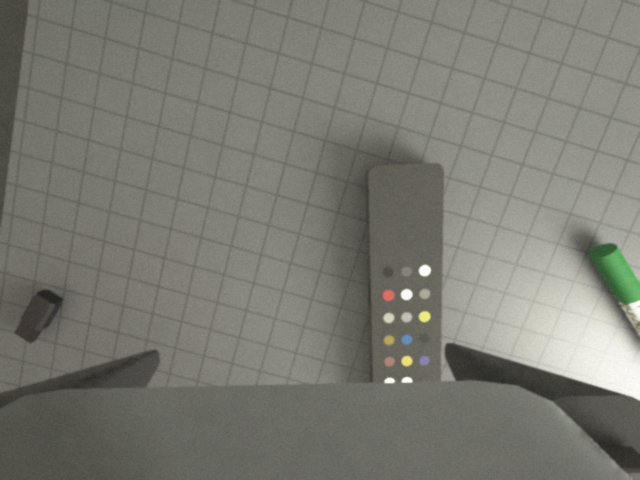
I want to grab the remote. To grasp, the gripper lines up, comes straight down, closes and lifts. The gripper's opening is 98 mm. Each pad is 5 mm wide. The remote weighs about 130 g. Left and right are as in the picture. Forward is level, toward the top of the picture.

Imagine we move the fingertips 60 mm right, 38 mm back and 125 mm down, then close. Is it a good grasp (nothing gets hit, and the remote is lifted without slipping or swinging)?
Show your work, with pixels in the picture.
Open fingertips: (328, 317) and (466, 313)
Their height above the table: 7 mm
Way in: clear.
The fingers overlap it by 12 mm from their tips.
Width at the pads: 46 mm
Once gripped, the pads press on it head-on.
Weight: about 130 g
Center of mass: (403, 295), 15 mm horizontally from the middle of where it's gripped
The pads can hold that.
Answer: Yes.

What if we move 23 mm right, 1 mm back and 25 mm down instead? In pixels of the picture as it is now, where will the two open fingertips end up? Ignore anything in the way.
(243, 328) and (480, 322)

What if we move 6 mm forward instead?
(158, 339) and (445, 333)

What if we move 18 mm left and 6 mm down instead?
(117, 348) and (388, 341)

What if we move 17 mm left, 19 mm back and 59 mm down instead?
(182, 333) and (371, 329)
